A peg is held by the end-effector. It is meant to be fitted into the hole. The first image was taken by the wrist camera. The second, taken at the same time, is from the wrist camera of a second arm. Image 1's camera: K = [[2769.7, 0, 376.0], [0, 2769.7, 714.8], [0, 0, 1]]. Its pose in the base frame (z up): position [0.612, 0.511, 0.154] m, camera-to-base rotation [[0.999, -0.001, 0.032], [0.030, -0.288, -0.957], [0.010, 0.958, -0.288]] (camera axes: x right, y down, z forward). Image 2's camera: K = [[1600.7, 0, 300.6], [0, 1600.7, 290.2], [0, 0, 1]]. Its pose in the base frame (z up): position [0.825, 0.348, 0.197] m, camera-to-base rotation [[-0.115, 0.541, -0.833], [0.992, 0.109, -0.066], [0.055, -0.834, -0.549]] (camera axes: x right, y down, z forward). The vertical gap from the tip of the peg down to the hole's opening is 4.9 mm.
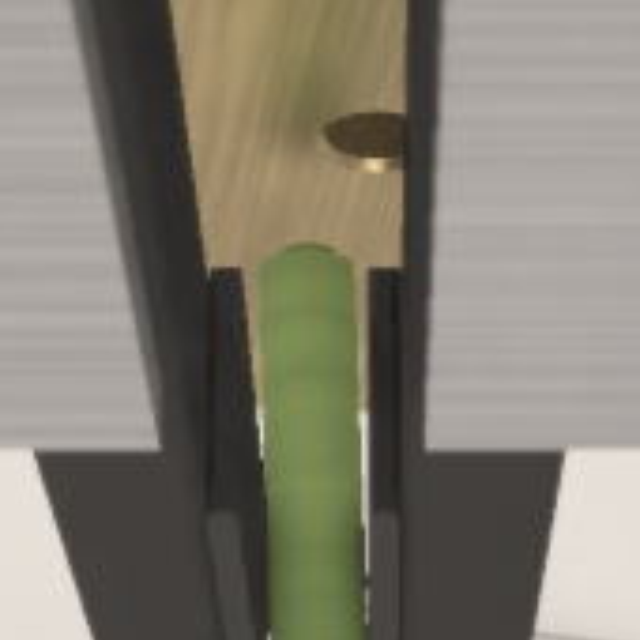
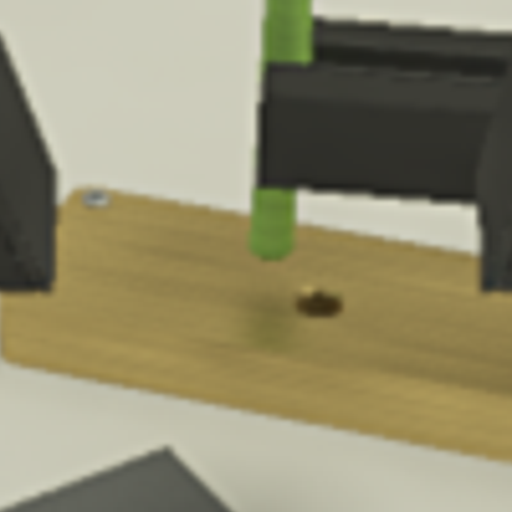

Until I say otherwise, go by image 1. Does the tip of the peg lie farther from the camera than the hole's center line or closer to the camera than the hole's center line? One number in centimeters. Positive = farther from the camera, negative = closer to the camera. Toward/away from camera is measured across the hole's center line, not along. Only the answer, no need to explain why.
0.8

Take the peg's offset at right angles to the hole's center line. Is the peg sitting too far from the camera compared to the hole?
Yes

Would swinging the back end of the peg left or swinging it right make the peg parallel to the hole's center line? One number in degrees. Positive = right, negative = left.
-2
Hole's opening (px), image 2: [319, 302]
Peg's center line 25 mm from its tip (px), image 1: [316, 578]
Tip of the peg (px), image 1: [306, 258]
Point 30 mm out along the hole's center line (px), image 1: [381, 540]
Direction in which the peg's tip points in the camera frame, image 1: [-0.04, -0.95, 0.30]
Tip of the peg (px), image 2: [270, 253]
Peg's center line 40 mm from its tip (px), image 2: [287, 18]
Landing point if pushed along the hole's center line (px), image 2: [269, 279]

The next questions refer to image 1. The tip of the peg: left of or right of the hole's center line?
Left
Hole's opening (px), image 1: [377, 142]
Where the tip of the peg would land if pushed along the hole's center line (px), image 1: [305, 198]
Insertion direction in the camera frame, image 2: [-0.06, 0.83, 0.55]
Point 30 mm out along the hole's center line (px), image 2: [331, 130]

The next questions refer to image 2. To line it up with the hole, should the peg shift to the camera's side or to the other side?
the camera's side

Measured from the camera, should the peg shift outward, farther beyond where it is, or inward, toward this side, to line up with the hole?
Inward
